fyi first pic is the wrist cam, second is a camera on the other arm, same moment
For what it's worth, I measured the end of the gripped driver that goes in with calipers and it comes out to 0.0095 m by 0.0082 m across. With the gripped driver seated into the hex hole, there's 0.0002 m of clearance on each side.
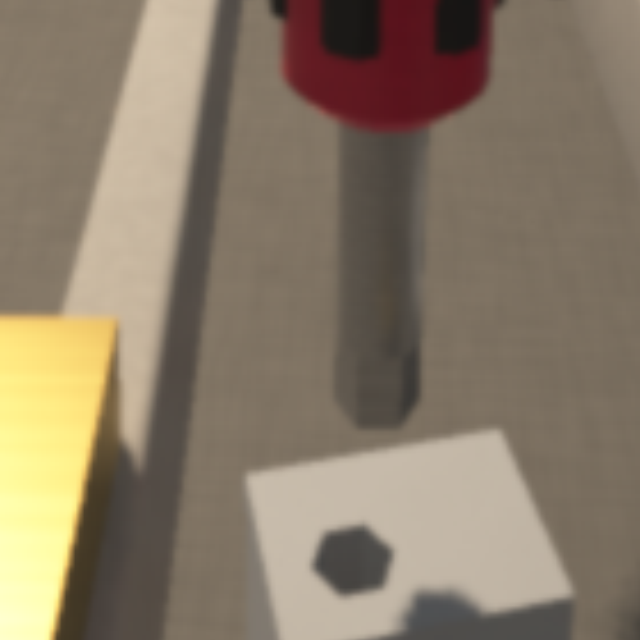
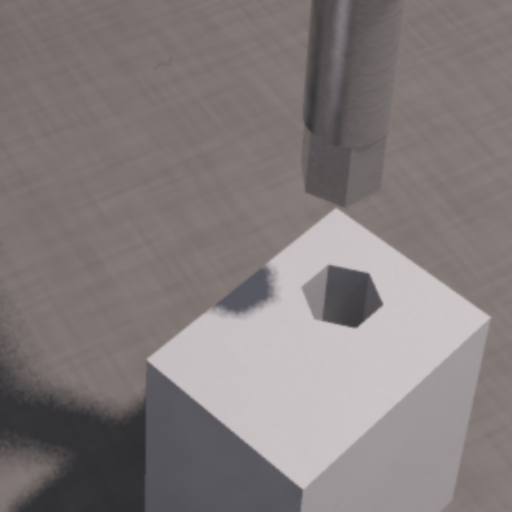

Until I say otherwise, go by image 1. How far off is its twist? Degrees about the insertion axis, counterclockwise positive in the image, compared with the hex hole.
-13
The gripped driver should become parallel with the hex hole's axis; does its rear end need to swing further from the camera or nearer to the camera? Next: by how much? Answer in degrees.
0°
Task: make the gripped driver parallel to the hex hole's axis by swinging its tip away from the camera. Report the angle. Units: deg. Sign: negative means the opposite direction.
0
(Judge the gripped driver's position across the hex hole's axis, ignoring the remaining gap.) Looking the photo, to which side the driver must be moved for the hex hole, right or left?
Left
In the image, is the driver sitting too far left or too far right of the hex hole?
Right
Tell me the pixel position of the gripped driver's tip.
(376, 404)
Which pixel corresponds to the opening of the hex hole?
(353, 559)
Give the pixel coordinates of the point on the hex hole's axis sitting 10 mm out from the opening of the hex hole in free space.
(354, 488)
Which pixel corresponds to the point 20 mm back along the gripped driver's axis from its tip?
(380, 249)
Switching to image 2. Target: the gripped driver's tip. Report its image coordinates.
(339, 179)
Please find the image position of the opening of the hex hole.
(342, 295)
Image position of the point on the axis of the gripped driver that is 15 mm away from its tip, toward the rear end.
(350, 81)
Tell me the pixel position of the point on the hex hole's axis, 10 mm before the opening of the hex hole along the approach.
(348, 240)
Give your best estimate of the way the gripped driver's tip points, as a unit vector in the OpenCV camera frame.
[-0.01, 0.75, 0.66]
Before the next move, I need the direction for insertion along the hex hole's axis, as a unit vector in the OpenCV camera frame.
[-0.02, 0.75, 0.66]
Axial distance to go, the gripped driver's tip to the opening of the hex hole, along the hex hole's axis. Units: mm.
21.6 mm
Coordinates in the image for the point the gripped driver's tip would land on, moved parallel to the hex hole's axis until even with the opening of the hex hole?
(325, 303)
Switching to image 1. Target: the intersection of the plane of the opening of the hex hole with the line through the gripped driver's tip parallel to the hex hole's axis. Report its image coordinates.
(373, 560)
